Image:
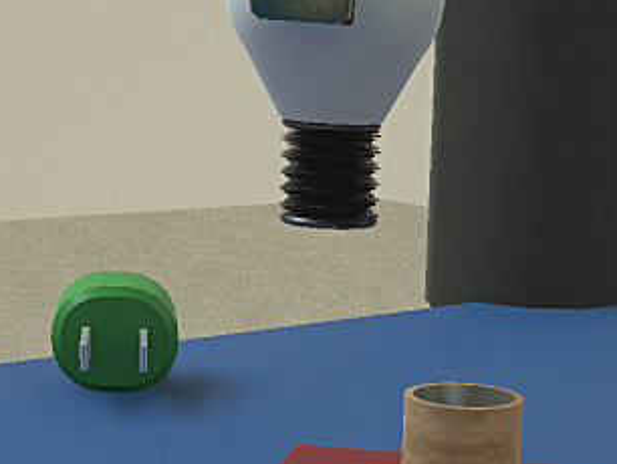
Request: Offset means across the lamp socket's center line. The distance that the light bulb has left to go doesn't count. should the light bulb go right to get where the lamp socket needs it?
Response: yes

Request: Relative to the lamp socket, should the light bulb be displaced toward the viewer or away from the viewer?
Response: Toward the viewer
